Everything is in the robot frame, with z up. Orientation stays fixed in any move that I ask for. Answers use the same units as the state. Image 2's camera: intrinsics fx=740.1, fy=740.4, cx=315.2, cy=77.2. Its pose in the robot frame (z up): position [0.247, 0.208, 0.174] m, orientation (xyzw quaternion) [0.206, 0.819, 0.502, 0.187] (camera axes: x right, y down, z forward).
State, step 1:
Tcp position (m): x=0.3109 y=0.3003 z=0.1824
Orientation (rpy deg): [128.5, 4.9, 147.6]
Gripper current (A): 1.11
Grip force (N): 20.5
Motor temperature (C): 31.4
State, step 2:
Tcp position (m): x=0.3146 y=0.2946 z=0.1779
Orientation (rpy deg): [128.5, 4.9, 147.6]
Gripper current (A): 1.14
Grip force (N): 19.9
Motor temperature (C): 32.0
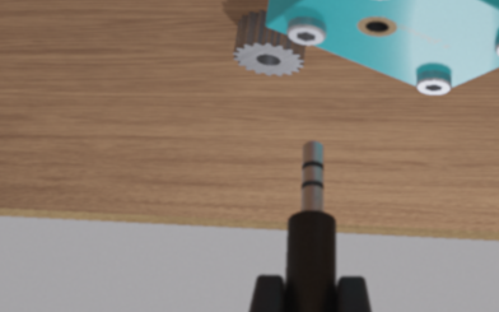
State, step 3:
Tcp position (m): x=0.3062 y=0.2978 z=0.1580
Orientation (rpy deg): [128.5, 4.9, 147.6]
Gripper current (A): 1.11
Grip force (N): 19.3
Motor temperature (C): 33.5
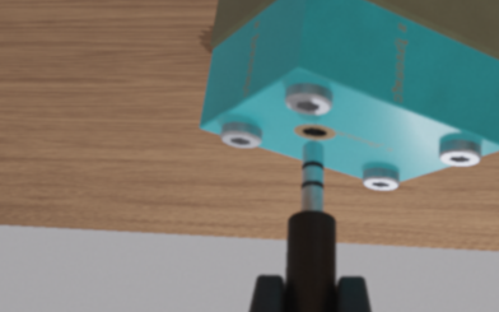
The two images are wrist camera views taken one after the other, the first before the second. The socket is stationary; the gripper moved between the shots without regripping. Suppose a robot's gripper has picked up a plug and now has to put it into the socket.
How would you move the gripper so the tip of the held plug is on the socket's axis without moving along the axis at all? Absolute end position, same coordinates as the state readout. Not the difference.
x=0.3066 y=0.2984 z=0.1580
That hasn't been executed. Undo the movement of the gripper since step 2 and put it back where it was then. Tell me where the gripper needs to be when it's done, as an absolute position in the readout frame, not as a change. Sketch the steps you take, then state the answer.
Now at x=0.3062 y=0.2978 z=0.1580
Move by x=0.0084 y=-0.0032 z=0.0199
x: 0.3062 + 0.0084 = 0.3146
y: 0.2978 - 0.0032 = 0.2946
z: 0.1580 + 0.0199 = 0.1779
Answer: x=0.3146 y=0.2946 z=0.1779
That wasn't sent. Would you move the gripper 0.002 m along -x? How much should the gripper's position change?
x=-0.0020 y=0.0000 z=0.0000
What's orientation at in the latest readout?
[128.5, 4.9, 147.6]
